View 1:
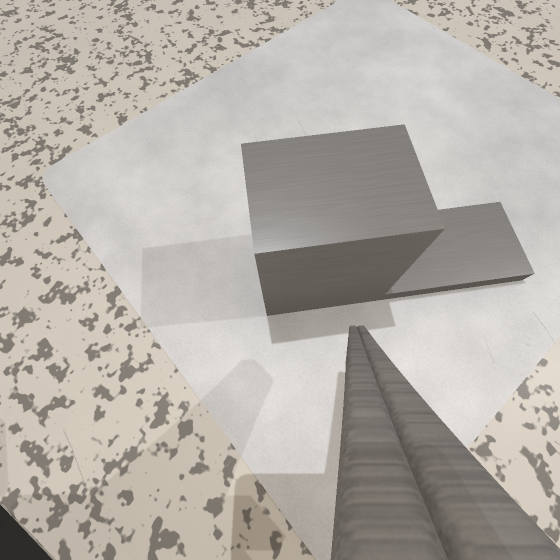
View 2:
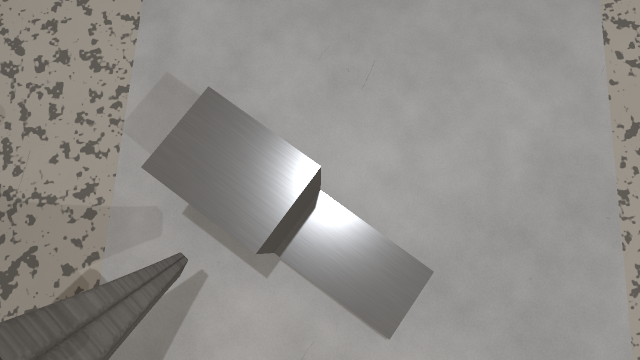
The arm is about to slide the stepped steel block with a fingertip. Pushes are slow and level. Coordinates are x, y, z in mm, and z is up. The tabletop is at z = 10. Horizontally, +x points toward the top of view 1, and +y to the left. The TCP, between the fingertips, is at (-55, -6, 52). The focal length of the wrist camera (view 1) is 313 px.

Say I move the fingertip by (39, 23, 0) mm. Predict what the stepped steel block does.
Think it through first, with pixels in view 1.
The push goes from (354, 343) to (287, 245).
In view 1, it goes mostly up.
The center of mass is at (344, 239). Projected to the push's height, it's at (349, 224).
The push's line passes left of the center of mass.
Pushing up, left of the center of mass, turns it clockwise.
Answer: It slides, and turns clockwise by about 20° (seen from above).

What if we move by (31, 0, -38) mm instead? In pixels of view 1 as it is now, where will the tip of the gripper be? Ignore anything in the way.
(333, 294)

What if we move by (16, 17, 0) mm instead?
(305, 300)

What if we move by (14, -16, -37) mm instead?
(368, 328)

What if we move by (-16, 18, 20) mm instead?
(307, 387)
